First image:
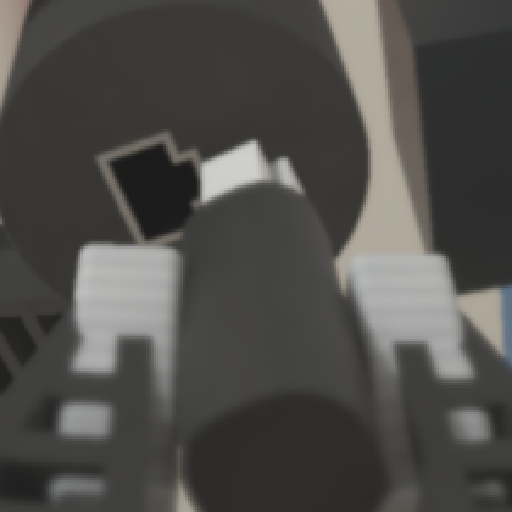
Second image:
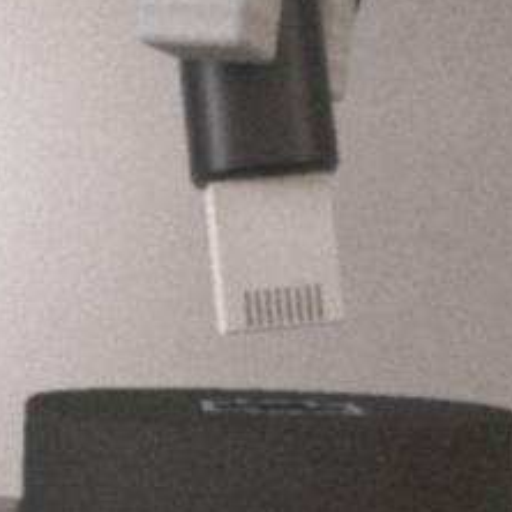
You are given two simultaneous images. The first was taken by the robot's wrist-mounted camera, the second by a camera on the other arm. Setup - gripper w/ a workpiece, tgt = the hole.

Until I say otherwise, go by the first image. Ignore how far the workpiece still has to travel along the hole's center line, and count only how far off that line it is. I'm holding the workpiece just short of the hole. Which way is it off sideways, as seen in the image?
Right.
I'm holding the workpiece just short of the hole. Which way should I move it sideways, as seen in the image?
Left.
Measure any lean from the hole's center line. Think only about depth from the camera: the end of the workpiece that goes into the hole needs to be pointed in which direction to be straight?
Toward the camera
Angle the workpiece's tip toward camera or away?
toward
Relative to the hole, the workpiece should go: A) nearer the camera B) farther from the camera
B
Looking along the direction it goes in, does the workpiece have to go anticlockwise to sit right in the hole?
No
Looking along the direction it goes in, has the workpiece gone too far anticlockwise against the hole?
Yes
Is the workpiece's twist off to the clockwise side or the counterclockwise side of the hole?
counterclockwise
